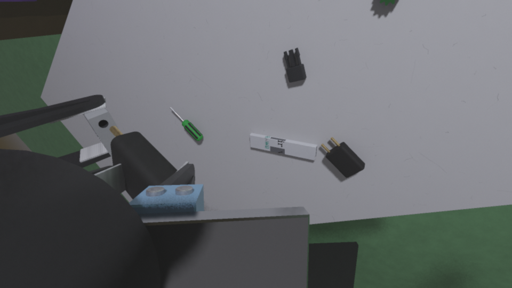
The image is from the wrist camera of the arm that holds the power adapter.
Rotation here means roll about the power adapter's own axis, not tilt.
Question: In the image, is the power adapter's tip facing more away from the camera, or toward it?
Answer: away
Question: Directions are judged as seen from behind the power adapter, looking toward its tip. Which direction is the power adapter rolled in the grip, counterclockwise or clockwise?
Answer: clockwise
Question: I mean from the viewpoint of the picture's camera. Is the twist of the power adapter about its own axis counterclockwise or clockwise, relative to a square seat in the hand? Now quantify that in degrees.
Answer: 17° clockwise
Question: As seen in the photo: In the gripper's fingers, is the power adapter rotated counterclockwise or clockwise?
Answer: clockwise
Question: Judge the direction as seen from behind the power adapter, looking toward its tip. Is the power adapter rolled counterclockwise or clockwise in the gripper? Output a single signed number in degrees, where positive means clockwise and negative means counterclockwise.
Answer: 17
